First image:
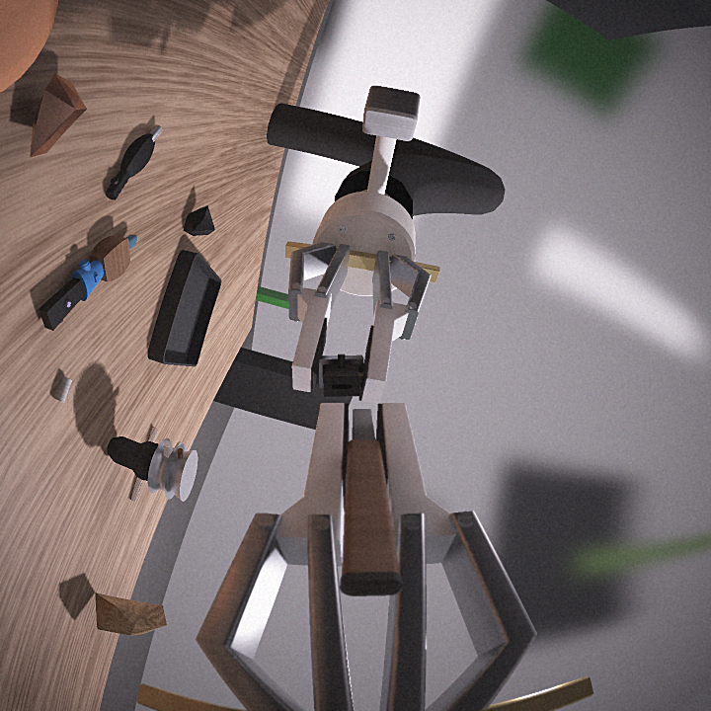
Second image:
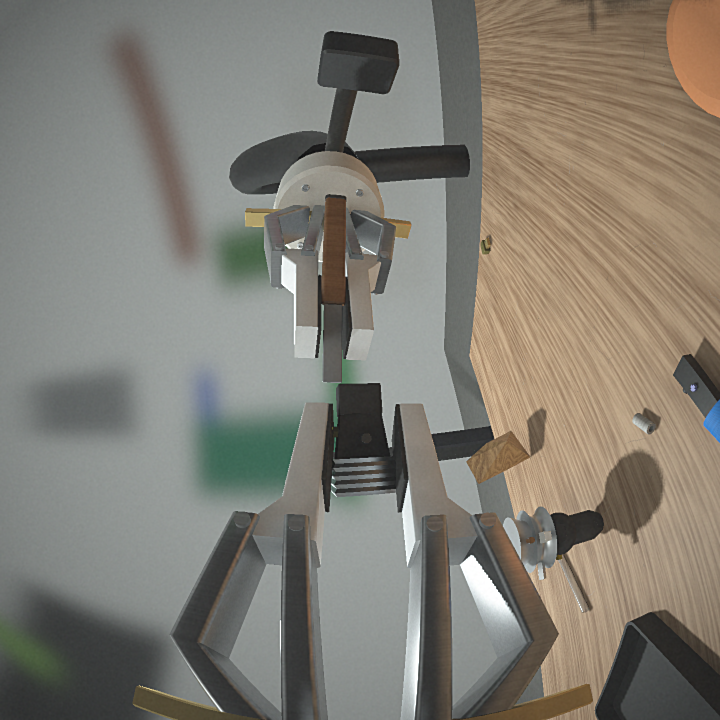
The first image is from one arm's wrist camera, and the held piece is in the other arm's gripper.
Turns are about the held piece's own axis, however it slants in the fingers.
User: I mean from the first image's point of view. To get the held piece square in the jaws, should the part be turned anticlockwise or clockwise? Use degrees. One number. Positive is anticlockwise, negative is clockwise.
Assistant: -10

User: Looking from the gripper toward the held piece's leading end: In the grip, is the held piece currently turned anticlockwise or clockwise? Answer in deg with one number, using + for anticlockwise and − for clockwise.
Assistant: -10
